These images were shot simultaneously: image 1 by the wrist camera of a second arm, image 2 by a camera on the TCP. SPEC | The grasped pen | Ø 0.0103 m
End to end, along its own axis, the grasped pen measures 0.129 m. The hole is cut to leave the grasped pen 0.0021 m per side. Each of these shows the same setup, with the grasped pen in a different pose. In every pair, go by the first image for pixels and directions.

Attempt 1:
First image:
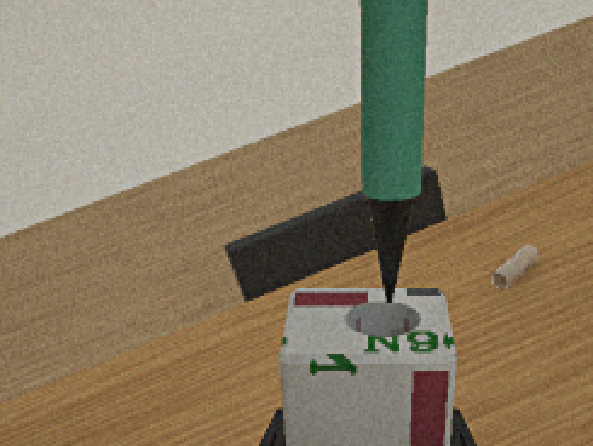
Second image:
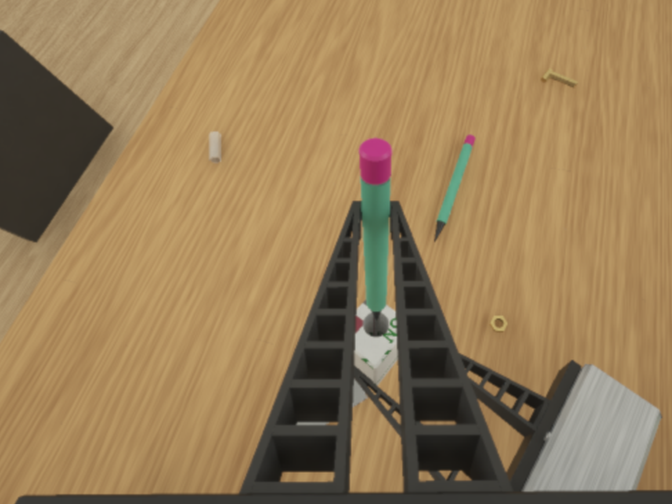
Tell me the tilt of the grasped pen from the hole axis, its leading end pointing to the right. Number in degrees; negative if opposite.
0.1
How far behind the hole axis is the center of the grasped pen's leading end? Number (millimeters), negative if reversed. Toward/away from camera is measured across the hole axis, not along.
0.7

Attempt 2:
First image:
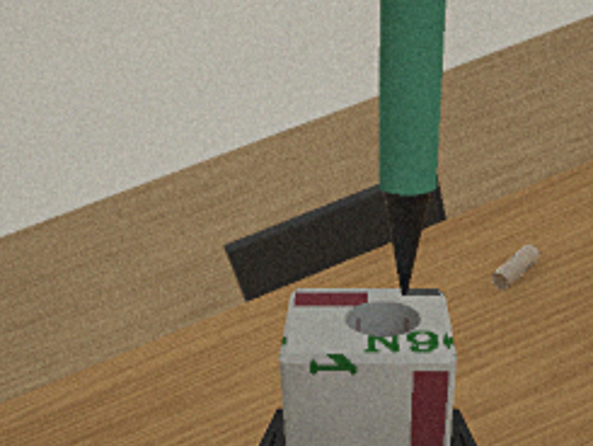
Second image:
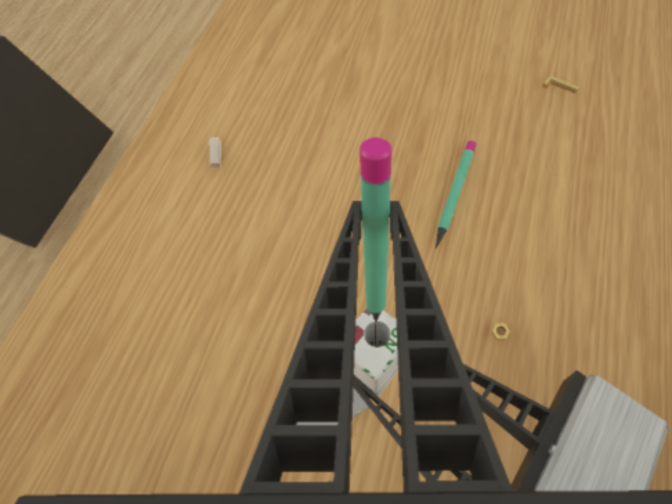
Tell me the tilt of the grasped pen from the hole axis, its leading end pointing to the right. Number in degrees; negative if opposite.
0.0
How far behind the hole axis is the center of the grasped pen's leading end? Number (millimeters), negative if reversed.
4.4

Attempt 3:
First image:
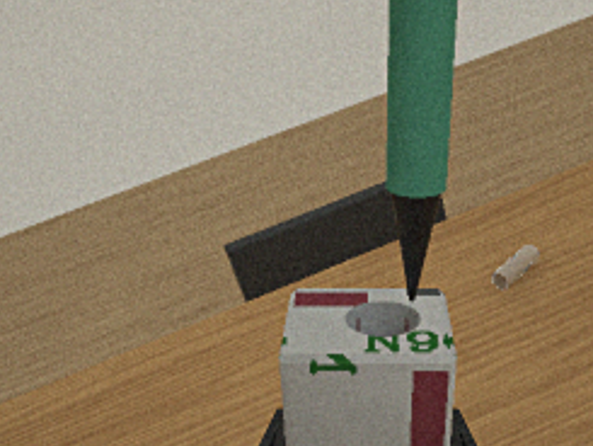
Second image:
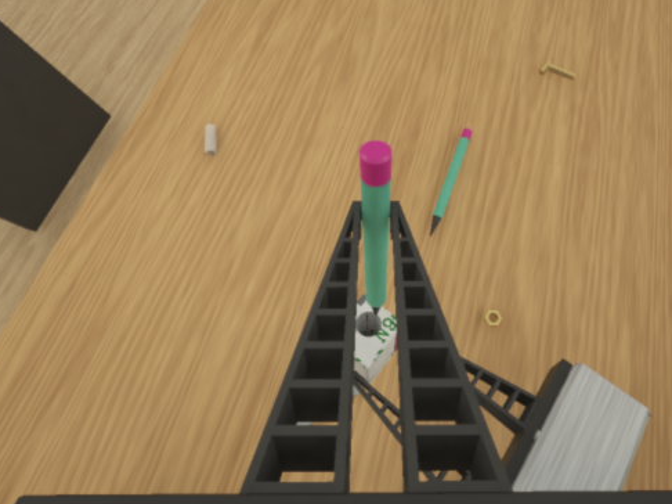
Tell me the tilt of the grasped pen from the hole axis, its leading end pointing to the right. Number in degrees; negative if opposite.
0.0
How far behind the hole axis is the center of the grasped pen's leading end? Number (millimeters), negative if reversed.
-0.6

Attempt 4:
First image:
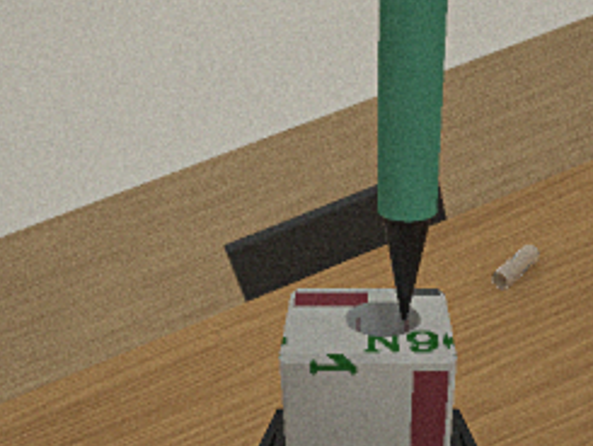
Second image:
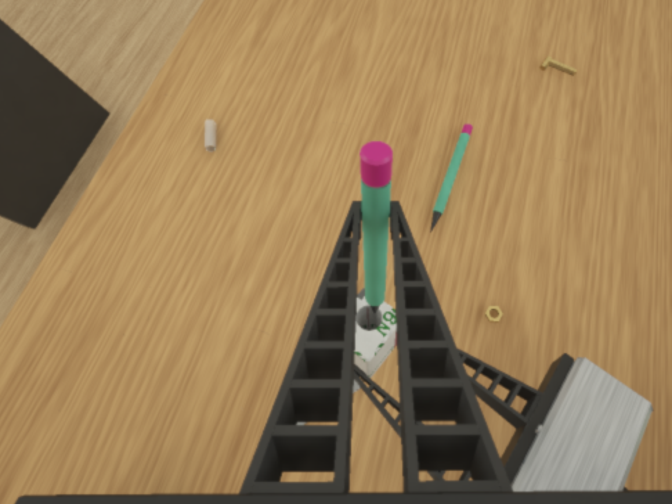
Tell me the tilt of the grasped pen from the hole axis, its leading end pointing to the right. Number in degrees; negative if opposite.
0.2
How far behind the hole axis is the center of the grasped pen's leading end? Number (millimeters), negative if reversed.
-0.6

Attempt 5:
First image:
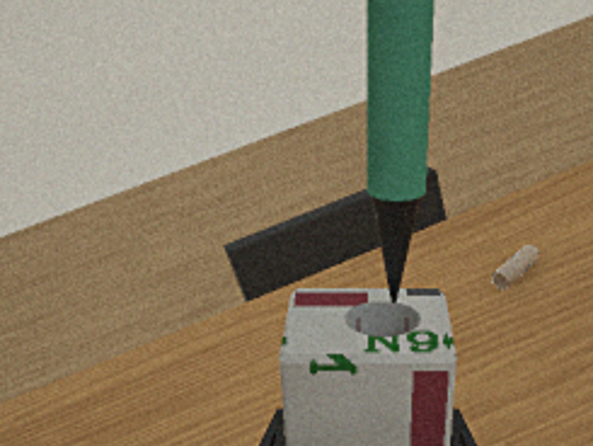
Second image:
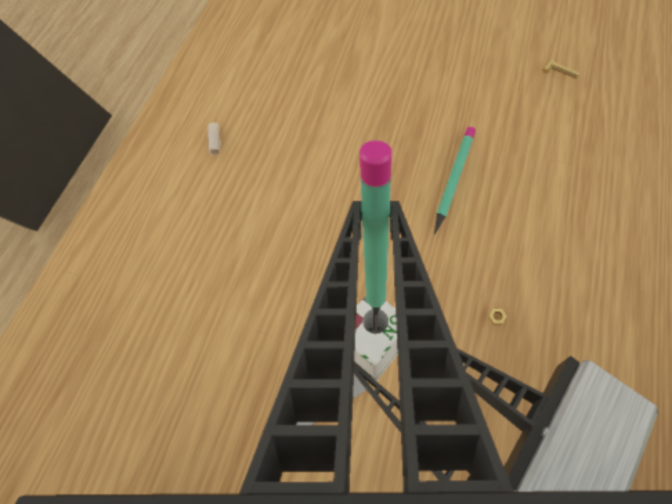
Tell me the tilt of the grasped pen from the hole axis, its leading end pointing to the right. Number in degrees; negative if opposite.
0.0
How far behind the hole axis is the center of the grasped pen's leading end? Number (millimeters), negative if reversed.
1.5
